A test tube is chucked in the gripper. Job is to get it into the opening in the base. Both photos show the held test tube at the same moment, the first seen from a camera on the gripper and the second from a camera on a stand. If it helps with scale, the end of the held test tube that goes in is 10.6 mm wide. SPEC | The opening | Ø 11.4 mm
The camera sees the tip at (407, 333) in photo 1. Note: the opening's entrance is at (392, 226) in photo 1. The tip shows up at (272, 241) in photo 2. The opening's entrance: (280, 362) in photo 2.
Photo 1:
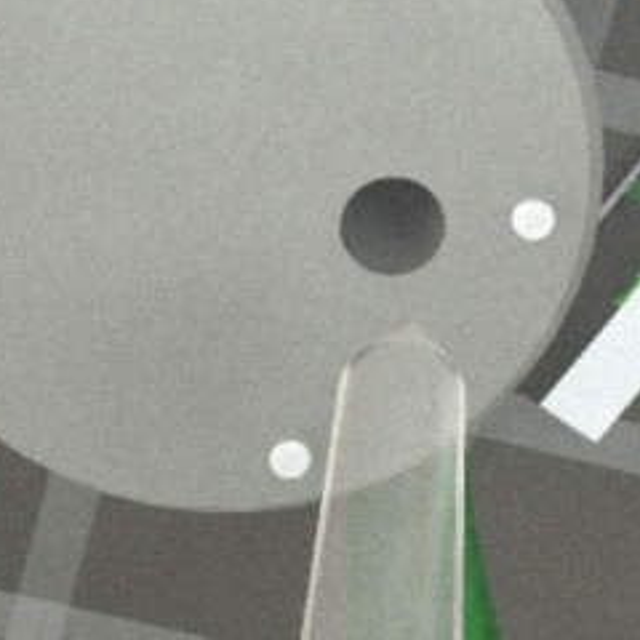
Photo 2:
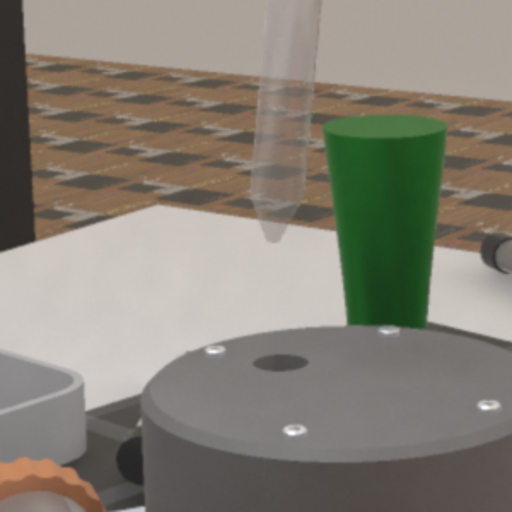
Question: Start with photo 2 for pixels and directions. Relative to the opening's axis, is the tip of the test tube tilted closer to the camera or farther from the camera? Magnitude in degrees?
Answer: Farther, 1 deg
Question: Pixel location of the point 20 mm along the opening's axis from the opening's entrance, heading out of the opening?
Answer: (278, 267)
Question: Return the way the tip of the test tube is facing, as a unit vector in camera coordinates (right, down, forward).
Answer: [-0.09, 0.96, 0.26]
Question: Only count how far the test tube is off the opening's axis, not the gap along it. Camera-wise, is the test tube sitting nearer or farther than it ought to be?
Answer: nearer
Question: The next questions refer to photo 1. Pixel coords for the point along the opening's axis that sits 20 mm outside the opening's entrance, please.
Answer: (403, 321)
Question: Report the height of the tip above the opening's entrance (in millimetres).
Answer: 25.9 mm
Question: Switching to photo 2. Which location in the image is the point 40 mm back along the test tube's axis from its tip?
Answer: (290, 41)
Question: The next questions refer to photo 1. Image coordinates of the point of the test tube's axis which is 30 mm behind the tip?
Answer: (387, 566)
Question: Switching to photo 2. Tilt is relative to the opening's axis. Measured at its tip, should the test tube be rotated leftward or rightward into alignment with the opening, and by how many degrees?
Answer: Rightward, 6°
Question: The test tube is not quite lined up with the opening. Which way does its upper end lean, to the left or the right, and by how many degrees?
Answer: To the right, 6°
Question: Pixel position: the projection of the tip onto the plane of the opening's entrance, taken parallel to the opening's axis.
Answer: (275, 365)
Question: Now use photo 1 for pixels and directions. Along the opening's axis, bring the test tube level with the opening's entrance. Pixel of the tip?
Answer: (392, 207)
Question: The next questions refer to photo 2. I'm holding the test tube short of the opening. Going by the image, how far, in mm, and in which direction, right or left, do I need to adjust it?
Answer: 1.0 mm, right
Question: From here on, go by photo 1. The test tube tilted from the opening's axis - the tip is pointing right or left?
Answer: Right
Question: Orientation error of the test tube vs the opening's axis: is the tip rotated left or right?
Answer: Right
